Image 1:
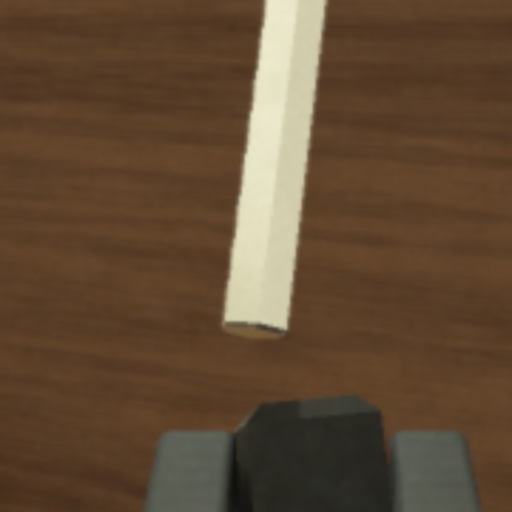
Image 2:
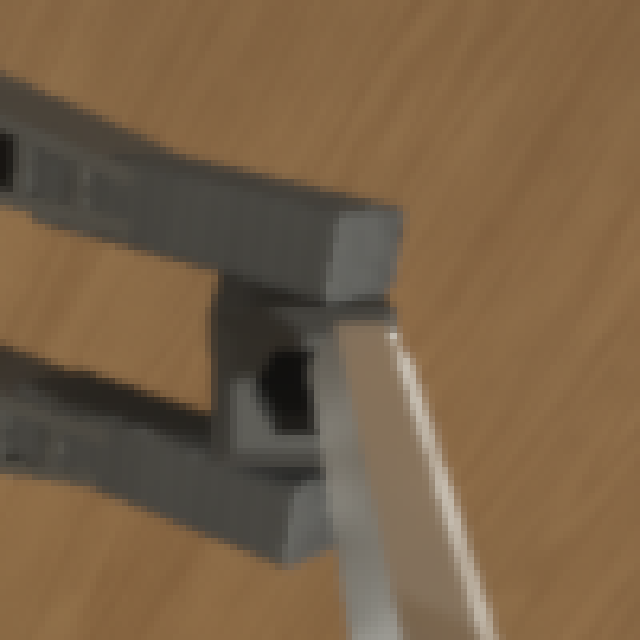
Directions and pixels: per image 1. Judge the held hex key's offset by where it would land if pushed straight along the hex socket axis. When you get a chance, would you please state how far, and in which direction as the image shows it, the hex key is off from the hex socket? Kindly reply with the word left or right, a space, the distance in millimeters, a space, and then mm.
left 5.0 mm
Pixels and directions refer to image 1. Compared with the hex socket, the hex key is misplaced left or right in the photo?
Left
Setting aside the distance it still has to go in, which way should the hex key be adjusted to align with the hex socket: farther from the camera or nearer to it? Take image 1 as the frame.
Nearer
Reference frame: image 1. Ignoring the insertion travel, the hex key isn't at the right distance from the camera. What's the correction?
Bring it closer to the camera.
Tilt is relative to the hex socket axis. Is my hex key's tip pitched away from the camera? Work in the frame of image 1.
No.
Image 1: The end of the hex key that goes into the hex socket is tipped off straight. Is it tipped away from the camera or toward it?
toward
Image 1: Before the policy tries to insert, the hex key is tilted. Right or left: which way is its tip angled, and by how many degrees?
Left, 12 degrees
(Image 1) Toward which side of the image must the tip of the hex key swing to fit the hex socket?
Right
